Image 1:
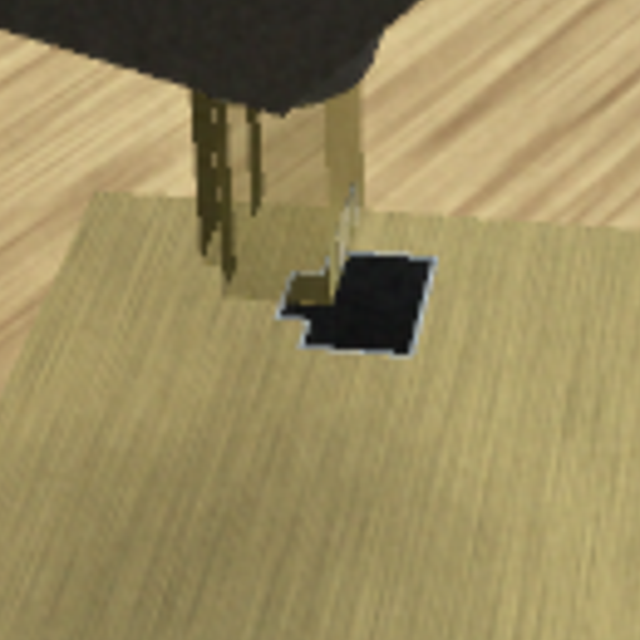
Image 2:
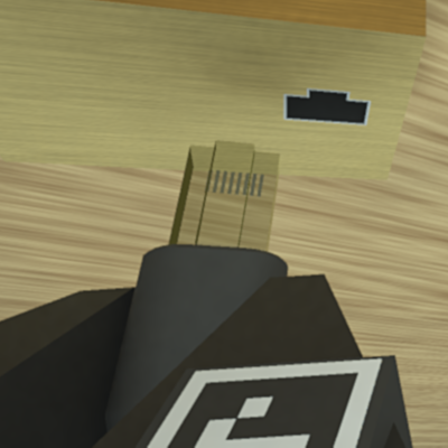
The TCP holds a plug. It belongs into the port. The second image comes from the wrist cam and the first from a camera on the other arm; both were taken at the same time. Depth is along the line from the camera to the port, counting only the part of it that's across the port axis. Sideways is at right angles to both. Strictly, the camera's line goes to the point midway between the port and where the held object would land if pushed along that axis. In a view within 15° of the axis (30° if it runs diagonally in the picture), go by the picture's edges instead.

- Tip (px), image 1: [295, 252]
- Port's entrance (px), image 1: [369, 302]
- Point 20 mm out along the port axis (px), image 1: [369, 35]
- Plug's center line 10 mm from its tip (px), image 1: [290, 112]
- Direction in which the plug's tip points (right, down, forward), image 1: [0.04, 0.76, 0.65]
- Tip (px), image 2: [236, 159]
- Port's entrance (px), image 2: [326, 110]
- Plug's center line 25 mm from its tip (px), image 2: [204, 336]
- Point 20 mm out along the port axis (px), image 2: [318, 229]
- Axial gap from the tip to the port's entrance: 10.9 mm
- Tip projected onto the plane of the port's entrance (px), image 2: [245, 94]
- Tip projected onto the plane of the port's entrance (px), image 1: [298, 395]
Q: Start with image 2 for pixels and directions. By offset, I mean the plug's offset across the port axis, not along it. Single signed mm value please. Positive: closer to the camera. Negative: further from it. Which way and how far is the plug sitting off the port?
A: 2.3
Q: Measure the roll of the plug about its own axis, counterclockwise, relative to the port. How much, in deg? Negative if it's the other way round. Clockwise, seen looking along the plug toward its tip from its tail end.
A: -2
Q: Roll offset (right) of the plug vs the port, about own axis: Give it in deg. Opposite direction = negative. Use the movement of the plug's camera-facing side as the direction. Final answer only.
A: 2
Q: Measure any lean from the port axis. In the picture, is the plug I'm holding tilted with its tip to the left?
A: No
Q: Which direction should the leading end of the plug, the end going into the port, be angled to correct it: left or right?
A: left
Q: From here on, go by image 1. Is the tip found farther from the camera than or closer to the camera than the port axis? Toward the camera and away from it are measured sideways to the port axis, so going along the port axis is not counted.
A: Closer
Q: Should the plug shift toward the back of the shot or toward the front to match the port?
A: Toward the back
